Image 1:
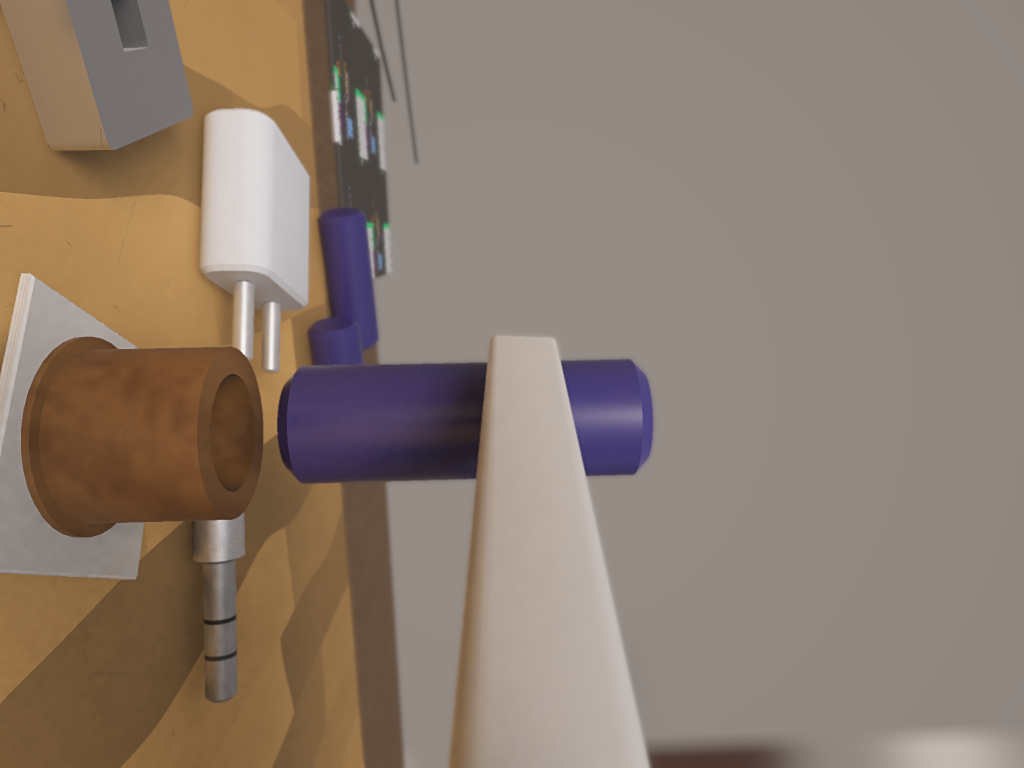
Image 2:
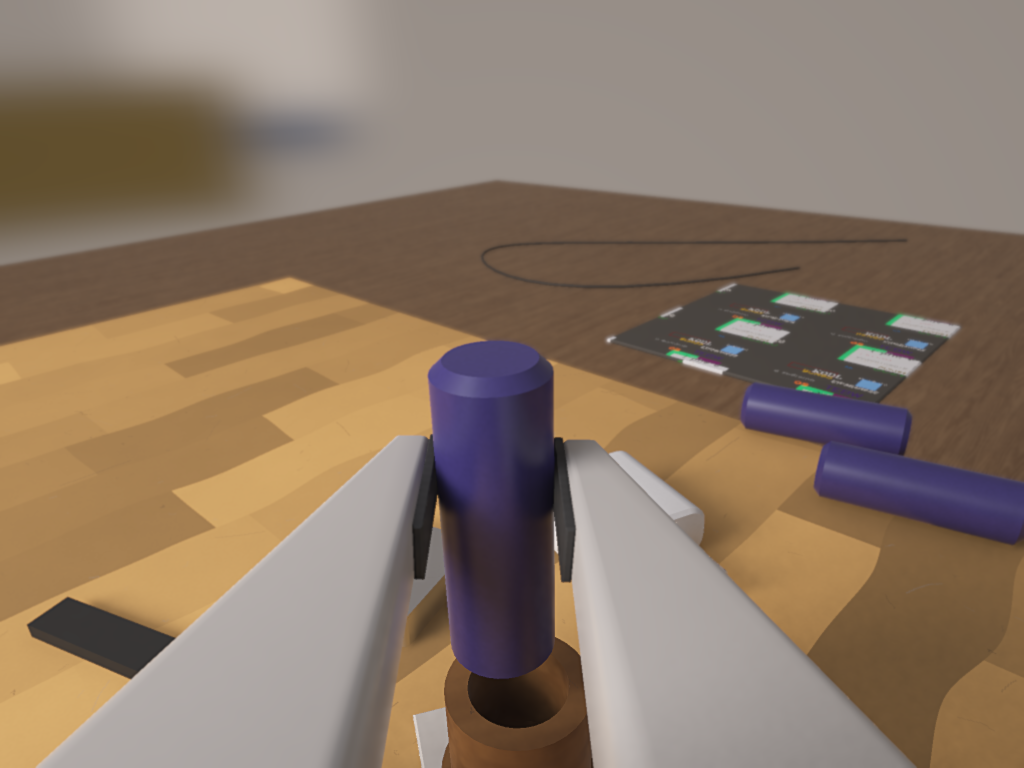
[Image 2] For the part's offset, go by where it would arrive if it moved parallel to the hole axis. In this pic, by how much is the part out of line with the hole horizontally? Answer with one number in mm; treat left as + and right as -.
+2.4 mm

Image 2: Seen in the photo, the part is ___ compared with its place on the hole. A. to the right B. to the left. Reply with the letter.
B
